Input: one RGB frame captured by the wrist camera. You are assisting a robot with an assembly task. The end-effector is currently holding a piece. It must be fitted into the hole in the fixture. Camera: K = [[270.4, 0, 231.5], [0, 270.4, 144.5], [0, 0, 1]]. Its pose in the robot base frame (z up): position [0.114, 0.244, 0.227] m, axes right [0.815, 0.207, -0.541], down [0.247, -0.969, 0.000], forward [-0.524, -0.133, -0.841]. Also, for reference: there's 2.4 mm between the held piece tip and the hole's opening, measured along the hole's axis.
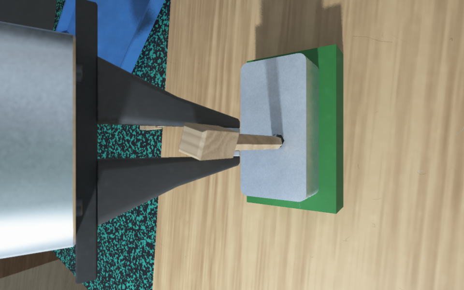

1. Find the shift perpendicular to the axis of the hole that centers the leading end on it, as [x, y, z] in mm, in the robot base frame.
[-0.8, 0.9, 0.0]
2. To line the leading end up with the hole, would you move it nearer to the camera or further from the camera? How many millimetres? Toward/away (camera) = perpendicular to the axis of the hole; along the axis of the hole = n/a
0.6 mm further
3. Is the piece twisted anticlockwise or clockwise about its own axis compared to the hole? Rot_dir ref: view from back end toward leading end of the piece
Clockwise
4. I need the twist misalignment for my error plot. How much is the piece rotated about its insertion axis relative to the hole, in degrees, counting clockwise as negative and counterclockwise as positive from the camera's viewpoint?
-17°
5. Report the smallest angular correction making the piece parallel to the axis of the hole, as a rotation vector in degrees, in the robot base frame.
[0, 0, 0]
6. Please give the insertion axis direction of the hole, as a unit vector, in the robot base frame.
[0.00, 0.00, -1.00]
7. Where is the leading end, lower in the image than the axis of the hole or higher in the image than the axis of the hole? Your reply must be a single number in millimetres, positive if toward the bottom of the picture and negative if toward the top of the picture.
1.1
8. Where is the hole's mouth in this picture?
(277, 140)
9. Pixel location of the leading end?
(276, 142)
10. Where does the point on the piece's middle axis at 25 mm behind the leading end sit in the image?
(254, 142)
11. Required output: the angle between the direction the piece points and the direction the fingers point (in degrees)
27
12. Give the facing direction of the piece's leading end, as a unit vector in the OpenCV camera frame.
[0.54, 0.00, 0.84]
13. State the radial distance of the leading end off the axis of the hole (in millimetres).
1.2
